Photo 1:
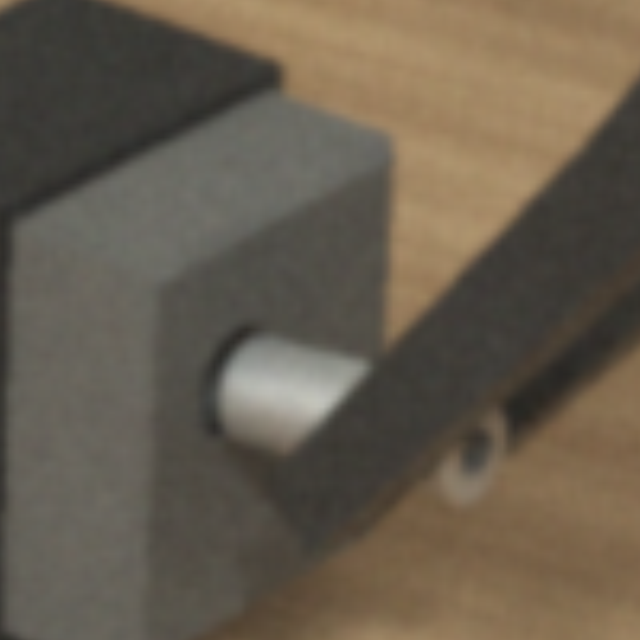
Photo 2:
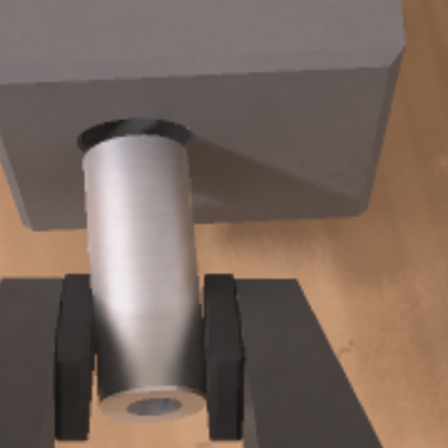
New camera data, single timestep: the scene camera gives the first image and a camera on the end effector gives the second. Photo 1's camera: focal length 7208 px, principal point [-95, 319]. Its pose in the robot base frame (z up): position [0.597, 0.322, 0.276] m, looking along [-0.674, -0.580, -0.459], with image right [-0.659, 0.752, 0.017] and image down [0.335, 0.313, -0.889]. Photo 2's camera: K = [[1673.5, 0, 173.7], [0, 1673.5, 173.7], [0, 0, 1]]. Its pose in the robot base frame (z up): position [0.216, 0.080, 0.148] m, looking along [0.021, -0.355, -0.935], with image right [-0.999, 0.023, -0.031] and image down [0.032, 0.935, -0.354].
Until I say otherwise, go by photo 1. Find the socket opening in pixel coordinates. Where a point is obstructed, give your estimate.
[237, 382]
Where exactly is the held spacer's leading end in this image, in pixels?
[251, 388]
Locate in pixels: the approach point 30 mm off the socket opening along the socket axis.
[566, 513]
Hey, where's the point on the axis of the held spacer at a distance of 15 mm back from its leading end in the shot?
[419, 435]
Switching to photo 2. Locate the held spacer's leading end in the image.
[135, 158]
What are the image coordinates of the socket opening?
[136, 141]
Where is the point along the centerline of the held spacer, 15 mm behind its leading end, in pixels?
[149, 342]
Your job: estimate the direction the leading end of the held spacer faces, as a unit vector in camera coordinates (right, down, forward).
[-0.08, -0.90, 0.43]
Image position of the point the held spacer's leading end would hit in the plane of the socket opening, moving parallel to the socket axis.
[135, 141]
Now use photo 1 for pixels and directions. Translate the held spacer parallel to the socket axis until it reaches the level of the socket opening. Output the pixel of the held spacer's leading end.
[236, 382]
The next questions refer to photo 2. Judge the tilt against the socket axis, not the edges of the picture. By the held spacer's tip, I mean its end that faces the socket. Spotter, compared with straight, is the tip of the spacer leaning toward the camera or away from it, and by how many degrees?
Away from the camera, 4°
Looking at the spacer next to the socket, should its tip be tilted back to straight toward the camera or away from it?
Its tip should be tilted back toward the camera.
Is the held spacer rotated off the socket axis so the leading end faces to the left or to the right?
Left
